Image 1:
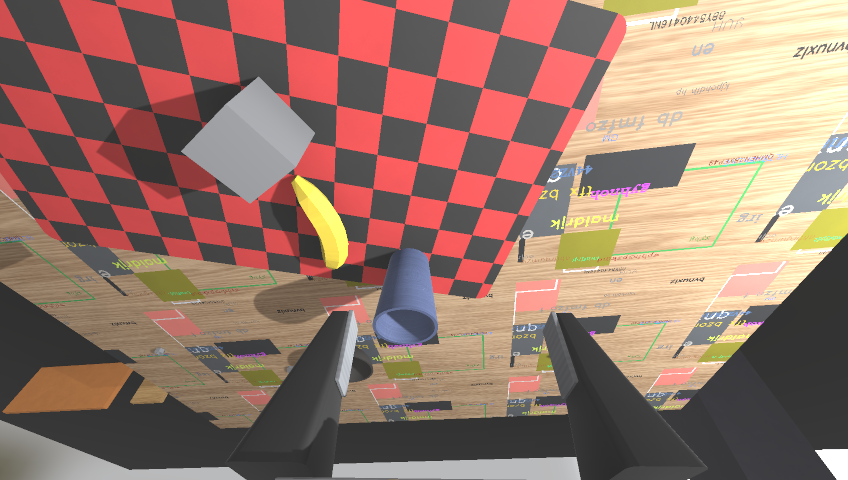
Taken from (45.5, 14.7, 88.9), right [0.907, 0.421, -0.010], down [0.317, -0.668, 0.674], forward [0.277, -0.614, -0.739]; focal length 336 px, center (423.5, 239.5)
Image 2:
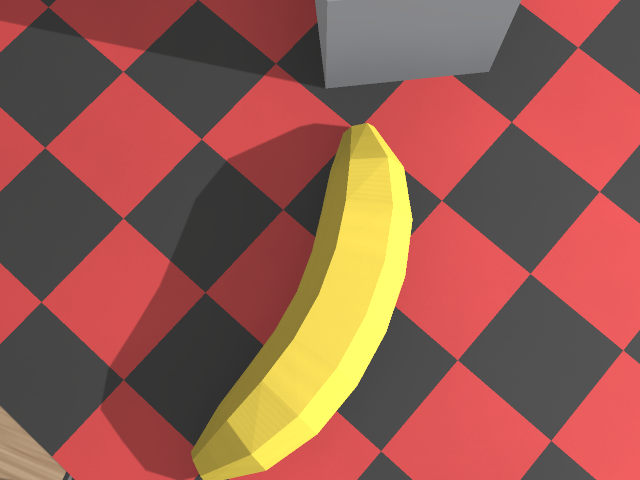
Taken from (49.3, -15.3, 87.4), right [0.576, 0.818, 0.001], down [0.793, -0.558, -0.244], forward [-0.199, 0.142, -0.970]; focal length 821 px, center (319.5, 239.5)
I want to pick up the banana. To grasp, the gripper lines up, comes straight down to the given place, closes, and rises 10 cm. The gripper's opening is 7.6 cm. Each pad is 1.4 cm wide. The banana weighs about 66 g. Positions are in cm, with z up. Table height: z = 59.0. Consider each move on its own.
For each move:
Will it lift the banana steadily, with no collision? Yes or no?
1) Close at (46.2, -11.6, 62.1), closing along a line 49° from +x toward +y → No
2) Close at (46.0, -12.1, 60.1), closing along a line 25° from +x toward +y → Yes
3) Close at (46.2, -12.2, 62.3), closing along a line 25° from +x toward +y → No
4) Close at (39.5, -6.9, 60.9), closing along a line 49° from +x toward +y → No
